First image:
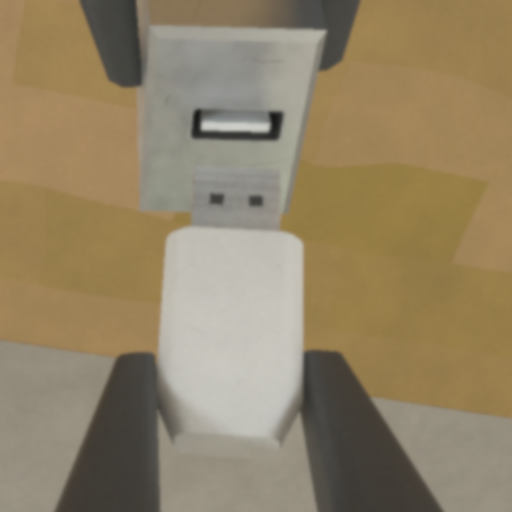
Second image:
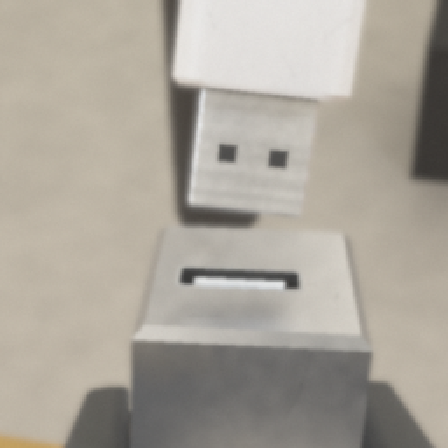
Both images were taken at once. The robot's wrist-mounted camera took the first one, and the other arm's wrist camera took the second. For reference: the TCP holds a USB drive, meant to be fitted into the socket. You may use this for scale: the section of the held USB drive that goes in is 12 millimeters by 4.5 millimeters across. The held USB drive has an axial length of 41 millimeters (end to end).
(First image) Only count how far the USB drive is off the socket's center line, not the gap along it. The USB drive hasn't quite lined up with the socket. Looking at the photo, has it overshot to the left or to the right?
It has overshot to the left.
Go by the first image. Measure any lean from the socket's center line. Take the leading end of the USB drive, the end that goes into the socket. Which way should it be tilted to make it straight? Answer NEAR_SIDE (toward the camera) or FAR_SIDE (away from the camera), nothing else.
FAR_SIDE
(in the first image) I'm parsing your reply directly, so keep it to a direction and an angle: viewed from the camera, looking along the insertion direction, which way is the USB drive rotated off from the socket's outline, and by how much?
counterclockwise 3°
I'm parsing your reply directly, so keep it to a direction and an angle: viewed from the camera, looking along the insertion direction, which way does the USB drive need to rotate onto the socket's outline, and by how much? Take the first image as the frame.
clockwise 3°
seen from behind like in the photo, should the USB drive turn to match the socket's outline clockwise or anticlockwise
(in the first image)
clockwise
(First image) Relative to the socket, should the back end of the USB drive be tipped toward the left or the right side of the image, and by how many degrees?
Toward the right side, 7 degrees
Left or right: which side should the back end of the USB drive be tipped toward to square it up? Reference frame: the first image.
Right
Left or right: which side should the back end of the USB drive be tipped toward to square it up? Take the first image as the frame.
Right
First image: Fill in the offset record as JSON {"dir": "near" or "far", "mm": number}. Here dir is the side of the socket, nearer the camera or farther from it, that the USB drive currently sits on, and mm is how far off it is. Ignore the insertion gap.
{"dir": "far", "mm": 3.7}
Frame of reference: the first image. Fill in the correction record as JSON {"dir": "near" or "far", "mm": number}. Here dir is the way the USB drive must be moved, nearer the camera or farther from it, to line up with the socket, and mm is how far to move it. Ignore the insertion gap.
{"dir": "near", "mm": 3.7}
